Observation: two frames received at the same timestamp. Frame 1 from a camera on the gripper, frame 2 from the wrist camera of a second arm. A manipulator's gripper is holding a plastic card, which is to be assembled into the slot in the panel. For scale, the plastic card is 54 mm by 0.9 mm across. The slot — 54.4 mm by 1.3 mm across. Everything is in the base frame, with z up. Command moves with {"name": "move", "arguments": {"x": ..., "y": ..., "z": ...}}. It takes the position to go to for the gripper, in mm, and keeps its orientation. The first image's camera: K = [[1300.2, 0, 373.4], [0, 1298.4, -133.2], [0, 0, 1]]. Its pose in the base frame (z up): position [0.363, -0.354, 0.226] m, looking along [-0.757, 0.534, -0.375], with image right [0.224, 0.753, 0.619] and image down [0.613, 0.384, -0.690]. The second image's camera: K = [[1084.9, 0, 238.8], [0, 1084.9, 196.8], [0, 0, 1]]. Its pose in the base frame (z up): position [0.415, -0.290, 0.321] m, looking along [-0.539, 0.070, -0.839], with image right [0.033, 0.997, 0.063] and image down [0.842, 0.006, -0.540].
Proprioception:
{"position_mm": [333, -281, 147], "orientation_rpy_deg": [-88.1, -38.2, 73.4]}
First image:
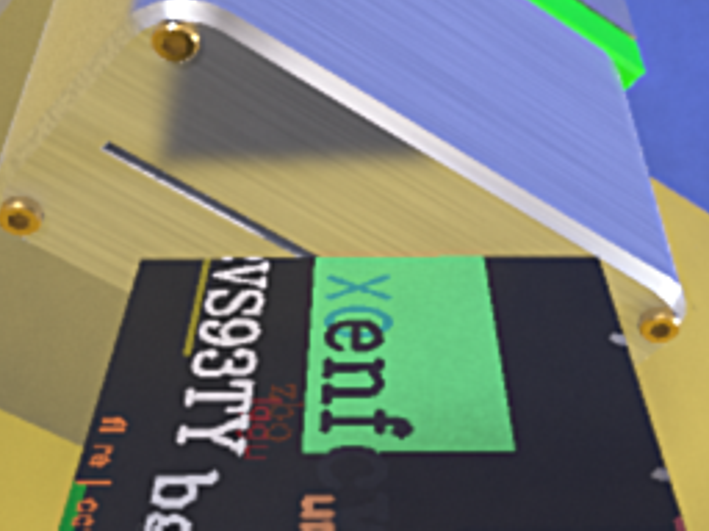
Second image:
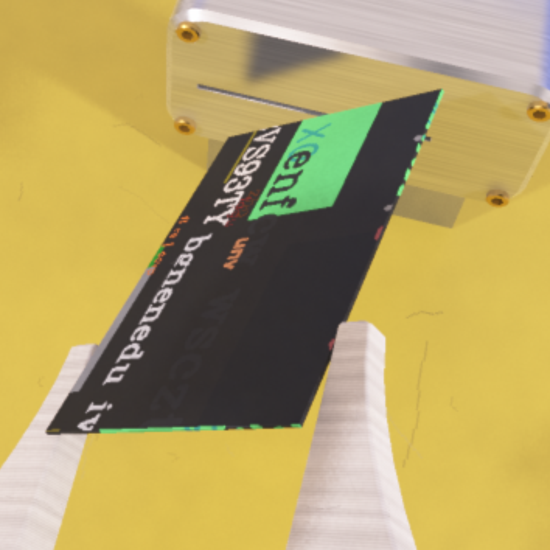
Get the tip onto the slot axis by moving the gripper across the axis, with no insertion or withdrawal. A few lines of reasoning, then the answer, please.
Now at [333, -281, 147]
Move by [-1, -4, -11]
x: 333 - 1 = 332
y: -281 - 4 = -285
z: 147 - 11 = 136
=> {"name": "move", "arguments": {"x": 332, "y": -285, "z": 136}}
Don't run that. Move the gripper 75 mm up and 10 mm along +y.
{"name": "move", "arguments": {"x": 333, "y": -271, "z": 222}}
